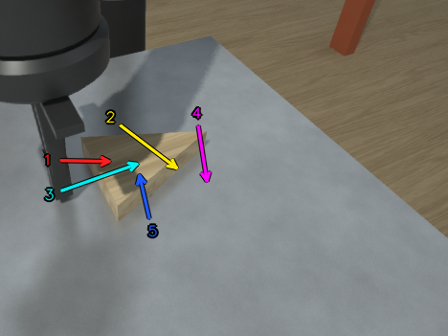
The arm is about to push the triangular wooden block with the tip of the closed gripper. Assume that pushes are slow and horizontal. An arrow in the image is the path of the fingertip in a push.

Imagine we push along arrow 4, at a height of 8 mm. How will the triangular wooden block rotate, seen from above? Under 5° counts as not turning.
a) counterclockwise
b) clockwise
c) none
b
